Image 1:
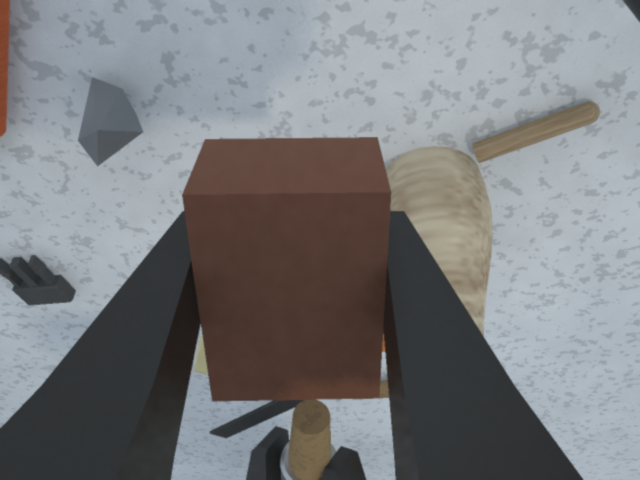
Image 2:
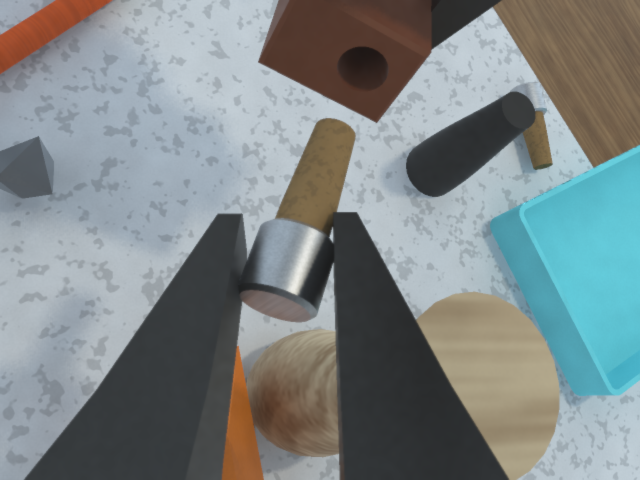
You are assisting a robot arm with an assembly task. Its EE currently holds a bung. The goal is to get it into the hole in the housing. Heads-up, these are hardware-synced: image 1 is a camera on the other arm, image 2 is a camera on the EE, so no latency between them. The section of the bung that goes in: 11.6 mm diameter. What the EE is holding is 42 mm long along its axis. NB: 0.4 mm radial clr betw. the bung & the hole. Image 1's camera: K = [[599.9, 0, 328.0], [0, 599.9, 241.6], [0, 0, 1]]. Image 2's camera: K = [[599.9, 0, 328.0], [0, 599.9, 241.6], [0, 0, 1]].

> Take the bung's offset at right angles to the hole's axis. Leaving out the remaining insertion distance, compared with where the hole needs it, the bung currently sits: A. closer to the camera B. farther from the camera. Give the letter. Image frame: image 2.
B
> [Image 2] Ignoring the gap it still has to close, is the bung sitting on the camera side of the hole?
No
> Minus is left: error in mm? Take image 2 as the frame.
-4.1 mm
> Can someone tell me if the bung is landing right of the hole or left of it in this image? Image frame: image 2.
It's landing left of it.
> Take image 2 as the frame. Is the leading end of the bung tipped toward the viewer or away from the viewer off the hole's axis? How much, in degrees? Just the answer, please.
Toward, 15°
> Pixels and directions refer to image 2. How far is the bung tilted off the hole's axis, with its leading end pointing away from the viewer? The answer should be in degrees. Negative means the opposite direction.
-15
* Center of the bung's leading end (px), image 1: (311, 416)
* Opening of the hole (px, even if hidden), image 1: (322, 363)
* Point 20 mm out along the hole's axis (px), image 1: (322, 426)
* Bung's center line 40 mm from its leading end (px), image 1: (308, 477)
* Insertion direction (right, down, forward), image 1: [0.00, -0.85, -0.52]
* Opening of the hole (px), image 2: (362, 69)
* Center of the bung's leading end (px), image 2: (335, 132)
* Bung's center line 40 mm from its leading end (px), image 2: (278, 295)
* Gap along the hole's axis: 21.0 mm
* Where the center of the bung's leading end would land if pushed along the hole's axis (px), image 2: (344, 76)
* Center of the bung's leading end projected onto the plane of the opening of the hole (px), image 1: (309, 351)
